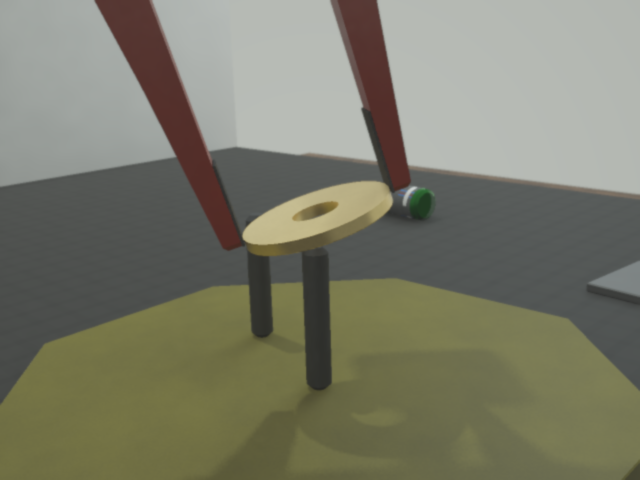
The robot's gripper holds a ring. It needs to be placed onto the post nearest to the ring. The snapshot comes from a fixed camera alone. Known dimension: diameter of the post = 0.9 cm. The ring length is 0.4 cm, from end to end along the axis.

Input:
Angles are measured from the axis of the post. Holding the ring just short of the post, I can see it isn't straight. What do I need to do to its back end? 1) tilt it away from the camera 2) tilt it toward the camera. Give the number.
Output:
1
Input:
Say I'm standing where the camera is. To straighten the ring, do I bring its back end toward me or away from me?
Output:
Away
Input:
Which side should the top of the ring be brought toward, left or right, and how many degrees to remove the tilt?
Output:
Right, 16°
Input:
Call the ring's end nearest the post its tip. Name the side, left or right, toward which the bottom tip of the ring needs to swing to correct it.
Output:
left
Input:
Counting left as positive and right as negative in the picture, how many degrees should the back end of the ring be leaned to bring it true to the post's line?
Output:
-16°
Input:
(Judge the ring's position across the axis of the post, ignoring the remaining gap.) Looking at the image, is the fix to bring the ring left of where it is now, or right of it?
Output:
The fix is to bring it left.
